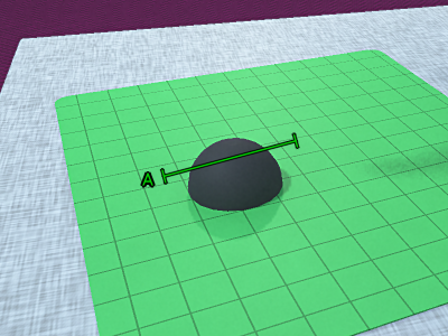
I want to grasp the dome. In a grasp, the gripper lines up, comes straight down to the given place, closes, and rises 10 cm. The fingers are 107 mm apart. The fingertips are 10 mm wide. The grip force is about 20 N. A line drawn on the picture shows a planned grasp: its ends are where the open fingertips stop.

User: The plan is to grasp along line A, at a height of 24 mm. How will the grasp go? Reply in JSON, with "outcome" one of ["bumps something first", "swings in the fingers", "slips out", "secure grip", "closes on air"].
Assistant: {"outcome": "slips out"}
